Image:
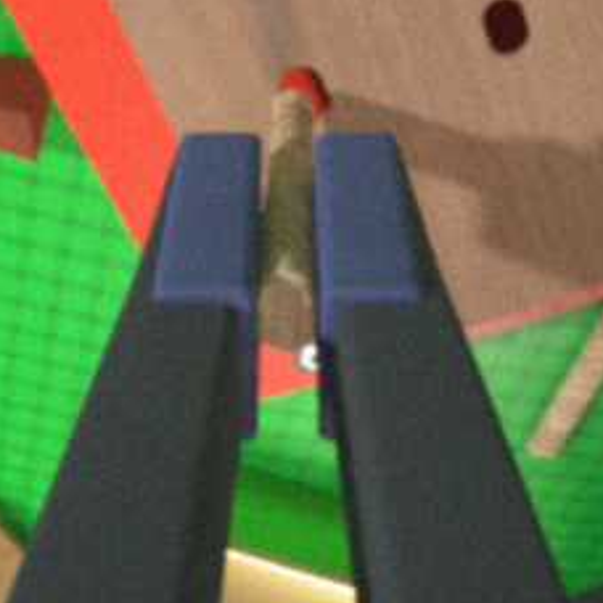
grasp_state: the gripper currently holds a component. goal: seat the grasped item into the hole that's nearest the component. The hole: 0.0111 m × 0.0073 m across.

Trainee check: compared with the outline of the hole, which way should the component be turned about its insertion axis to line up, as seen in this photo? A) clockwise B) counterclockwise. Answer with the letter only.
B

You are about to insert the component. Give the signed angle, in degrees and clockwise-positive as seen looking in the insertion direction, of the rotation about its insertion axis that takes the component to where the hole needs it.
-21.0°

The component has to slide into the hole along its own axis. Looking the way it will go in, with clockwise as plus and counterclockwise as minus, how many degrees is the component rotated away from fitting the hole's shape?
+21.0°

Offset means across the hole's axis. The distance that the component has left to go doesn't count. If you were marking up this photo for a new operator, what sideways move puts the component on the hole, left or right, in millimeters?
Right, 2 mm

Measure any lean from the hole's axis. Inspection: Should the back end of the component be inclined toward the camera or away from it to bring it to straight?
The back end should be inclined 9.6° away from the camera.

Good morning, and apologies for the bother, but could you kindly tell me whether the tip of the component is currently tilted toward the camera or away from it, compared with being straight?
Away

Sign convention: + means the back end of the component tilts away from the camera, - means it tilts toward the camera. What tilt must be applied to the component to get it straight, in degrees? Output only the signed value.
+9.6
